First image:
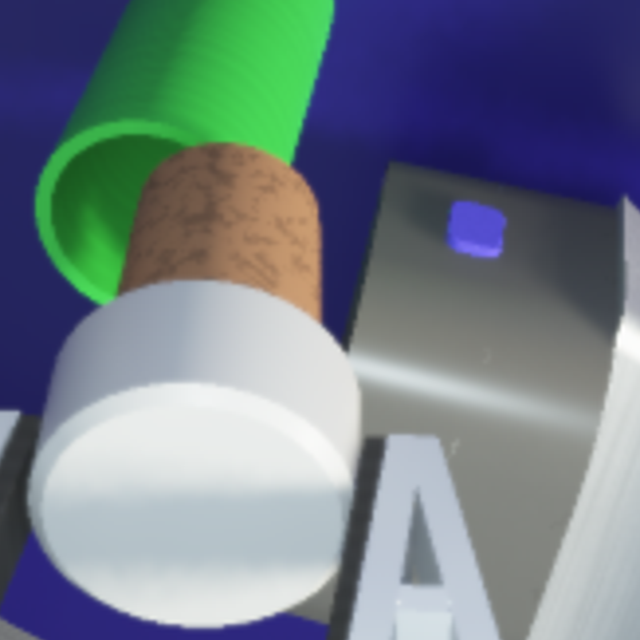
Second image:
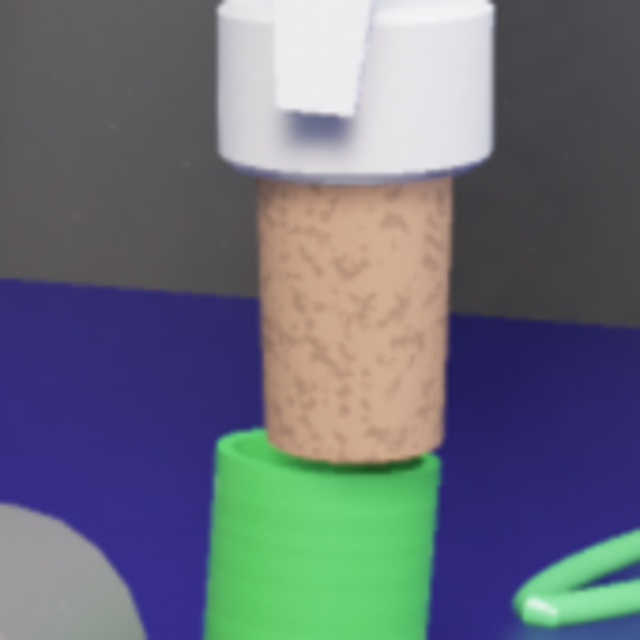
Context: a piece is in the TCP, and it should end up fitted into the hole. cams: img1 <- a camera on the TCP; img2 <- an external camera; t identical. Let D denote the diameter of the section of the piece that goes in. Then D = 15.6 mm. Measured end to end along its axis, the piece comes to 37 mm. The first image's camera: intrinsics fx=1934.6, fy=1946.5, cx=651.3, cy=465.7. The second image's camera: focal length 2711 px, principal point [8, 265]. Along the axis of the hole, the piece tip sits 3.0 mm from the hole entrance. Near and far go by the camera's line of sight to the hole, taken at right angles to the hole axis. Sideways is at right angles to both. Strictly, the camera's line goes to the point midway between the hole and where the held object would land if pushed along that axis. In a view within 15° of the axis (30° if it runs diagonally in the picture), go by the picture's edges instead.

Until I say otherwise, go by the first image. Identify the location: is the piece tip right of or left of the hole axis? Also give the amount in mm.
Right, 5.7 mm

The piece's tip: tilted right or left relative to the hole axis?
Left

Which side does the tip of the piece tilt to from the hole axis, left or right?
Left

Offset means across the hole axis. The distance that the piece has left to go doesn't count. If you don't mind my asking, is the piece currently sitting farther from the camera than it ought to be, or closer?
closer

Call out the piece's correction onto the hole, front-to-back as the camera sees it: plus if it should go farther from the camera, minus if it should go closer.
+4.9 mm
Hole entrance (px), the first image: [151, 224]
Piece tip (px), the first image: [229, 219]
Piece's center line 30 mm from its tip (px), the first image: [201, 457]
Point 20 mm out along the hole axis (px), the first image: [99, 356]
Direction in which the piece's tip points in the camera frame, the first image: [-0.10, -0.65, 0.76]
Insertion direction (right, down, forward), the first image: [-0.01, -0.59, 0.80]
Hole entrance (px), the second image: [327, 453]
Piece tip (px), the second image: [353, 436]
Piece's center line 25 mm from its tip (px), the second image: [354, 139]
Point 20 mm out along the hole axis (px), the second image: [345, 222]
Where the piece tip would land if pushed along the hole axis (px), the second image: [350, 472]
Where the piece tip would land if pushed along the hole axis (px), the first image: [235, 201]
